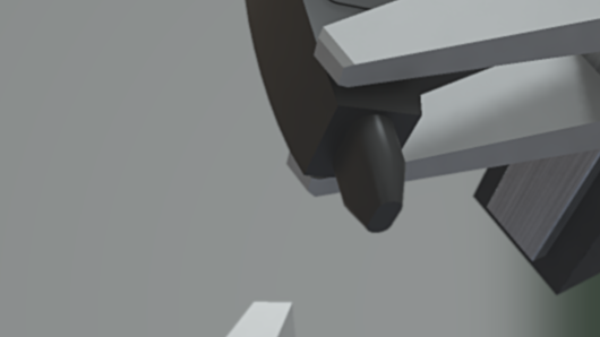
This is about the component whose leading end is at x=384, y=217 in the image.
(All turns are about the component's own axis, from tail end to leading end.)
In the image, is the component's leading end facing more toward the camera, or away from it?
toward
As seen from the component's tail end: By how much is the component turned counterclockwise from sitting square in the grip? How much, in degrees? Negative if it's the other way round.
6
